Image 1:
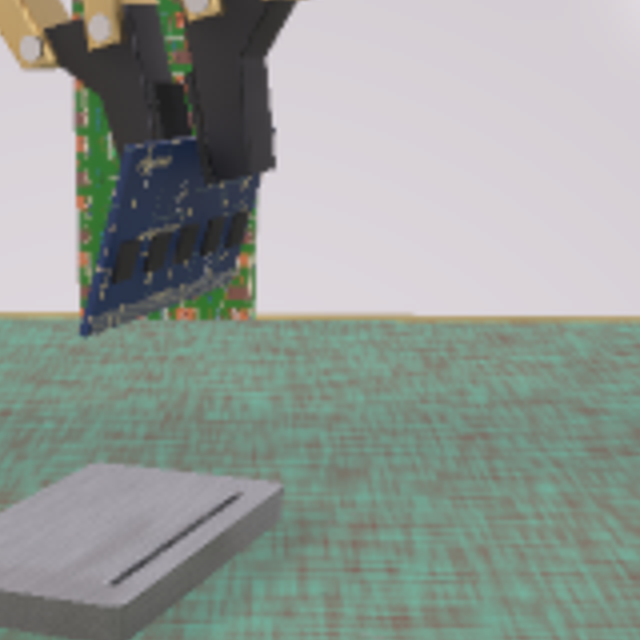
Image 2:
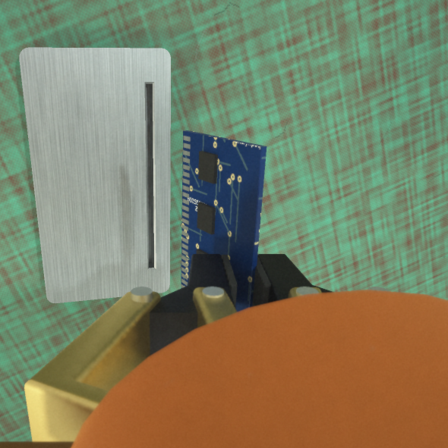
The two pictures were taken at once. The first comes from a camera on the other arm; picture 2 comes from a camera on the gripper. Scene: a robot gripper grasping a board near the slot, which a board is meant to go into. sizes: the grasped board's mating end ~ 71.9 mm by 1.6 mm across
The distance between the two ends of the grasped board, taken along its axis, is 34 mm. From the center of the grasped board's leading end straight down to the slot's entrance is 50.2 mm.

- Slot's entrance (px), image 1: x=180, y=533
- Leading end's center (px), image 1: x=161, y=307
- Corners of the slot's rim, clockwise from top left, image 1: x=106, y=581, x=234, y=491, x=243, y=493, x=116, y=583
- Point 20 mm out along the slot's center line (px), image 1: x=181, y=444
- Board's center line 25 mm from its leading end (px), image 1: x=196, y=183
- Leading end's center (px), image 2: x=183, y=250
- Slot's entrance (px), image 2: x=150, y=183
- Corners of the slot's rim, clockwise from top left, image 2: x=146, y=85, x=152, y=85, x=154, y=266, x=149, y=267
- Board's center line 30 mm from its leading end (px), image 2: x=243, y=284
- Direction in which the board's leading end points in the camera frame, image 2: [-0.50, -0.37, 0.78]
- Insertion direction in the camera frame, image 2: [-0.23, -0.42, 0.88]
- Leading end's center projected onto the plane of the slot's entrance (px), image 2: x=150, y=207
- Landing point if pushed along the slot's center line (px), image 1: x=162, y=546
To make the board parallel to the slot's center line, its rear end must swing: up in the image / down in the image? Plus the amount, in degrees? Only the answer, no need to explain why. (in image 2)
0 degrees
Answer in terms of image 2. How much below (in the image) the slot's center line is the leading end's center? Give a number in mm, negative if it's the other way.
10
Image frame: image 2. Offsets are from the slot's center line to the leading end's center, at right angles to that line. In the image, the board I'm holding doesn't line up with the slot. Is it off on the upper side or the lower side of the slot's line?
lower
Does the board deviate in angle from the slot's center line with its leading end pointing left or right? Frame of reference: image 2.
Left
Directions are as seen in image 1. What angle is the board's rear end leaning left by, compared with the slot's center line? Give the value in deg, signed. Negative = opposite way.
-16
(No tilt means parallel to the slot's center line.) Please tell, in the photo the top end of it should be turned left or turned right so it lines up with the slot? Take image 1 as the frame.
left
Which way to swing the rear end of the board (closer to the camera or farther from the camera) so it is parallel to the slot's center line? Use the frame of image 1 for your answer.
Farther
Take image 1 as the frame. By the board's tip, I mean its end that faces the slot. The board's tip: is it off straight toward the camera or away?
Away, by 7°.
